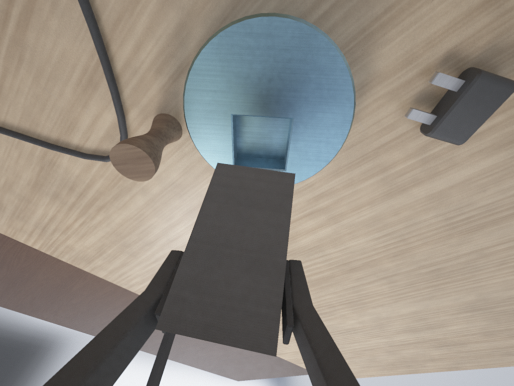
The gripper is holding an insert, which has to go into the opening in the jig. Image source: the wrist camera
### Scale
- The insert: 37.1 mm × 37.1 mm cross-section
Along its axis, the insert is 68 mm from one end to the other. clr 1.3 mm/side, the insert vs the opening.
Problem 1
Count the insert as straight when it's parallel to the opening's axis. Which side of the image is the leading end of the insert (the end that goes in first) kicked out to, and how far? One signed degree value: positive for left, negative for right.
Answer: -5.0°
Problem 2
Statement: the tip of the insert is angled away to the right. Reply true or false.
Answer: true
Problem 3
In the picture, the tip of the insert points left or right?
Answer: right
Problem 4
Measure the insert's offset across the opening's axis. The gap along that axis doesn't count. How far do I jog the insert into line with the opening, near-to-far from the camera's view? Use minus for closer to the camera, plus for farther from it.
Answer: -2 mm
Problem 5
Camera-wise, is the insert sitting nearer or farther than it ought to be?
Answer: farther
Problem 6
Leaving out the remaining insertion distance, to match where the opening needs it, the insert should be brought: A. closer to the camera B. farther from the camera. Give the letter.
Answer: A
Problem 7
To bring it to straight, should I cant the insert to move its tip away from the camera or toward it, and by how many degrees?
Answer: Tip away from the camera, 17.8°
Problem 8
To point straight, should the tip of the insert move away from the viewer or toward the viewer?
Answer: away
